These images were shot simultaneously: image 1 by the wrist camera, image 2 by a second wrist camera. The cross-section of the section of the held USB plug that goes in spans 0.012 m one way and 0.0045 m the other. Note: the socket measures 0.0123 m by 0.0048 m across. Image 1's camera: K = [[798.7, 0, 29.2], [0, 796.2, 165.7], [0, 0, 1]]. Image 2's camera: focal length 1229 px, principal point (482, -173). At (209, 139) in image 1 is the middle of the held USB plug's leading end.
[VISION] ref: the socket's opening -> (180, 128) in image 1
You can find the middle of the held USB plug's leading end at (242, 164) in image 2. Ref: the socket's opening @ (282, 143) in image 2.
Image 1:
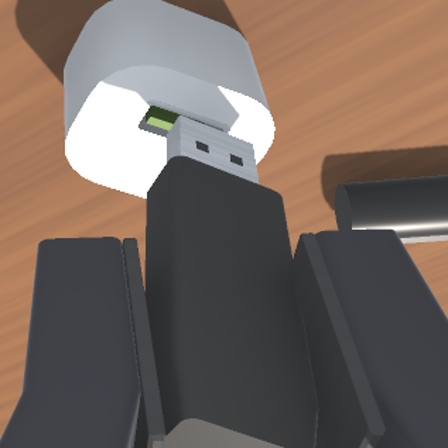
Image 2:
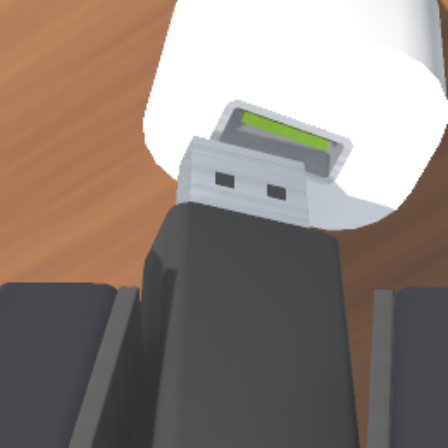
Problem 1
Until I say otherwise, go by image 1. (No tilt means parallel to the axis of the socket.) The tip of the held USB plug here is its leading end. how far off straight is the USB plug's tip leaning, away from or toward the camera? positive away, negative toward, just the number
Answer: +4°

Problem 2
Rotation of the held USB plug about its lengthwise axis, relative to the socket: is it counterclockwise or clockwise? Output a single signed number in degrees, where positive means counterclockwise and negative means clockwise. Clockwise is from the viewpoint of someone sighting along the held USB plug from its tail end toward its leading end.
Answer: 1

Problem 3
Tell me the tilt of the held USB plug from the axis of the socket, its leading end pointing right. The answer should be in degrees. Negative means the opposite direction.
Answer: 5

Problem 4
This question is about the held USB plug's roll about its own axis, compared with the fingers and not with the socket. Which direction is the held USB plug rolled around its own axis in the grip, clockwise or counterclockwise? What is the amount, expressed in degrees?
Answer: Clockwise, 23°

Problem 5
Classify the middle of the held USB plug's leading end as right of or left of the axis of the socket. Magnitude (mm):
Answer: Right, 3.8 mm

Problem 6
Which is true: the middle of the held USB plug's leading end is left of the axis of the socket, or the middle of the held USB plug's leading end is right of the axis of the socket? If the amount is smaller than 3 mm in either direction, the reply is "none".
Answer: Right
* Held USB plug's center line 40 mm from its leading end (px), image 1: (226, 368)
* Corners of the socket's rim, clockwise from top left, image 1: (151, 104), (224, 129), (208, 151), (136, 127)
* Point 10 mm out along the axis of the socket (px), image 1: (188, 174)
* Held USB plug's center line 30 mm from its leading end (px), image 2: (244, 415)
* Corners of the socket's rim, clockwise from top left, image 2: (235, 106), (345, 144), (326, 178), (217, 141)
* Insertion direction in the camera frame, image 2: [-0.08, -0.40, 0.92]
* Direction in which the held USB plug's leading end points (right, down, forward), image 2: [-0.18, -0.43, 0.88]
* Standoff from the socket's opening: 3.0 mm
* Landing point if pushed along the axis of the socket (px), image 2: (245, 145)
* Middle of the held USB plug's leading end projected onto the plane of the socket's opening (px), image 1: (206, 126)

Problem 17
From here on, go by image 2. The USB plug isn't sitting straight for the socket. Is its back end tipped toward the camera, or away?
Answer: Away

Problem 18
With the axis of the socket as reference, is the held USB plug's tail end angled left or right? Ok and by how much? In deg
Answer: Right, 6°

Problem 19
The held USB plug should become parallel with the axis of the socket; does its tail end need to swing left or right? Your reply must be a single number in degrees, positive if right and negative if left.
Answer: -6
